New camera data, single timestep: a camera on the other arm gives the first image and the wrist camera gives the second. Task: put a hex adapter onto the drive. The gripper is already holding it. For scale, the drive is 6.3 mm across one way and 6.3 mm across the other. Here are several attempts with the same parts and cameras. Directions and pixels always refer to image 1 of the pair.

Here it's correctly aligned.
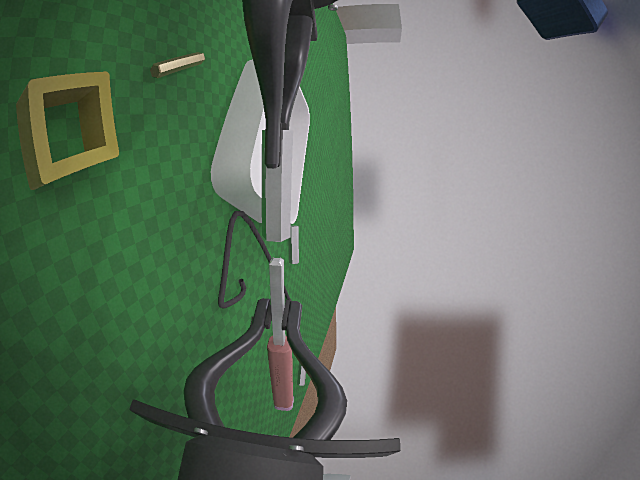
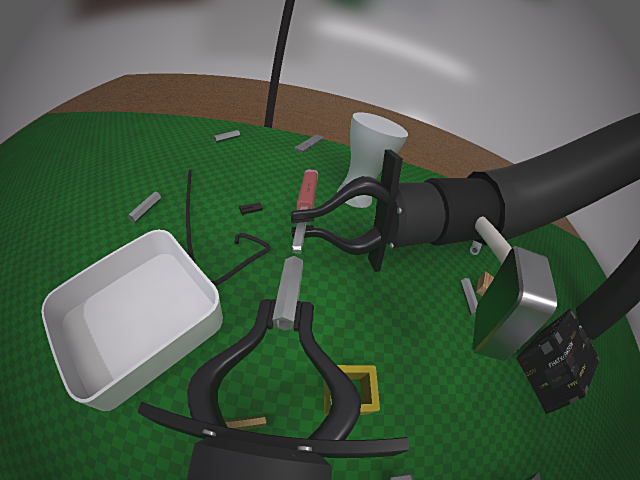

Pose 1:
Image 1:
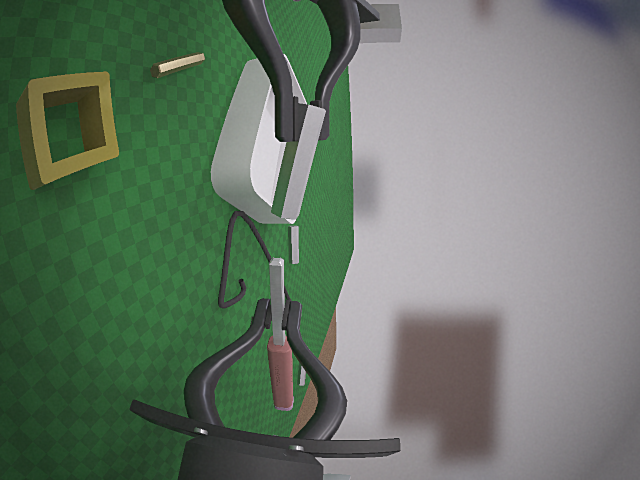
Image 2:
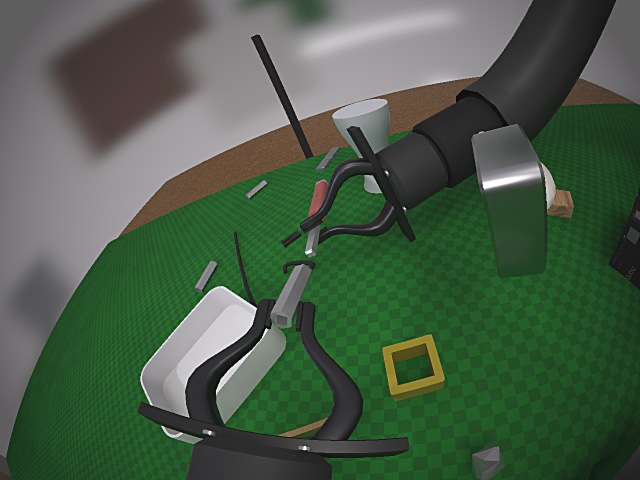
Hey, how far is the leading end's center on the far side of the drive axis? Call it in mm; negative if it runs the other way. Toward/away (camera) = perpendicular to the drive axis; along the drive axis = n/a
-1
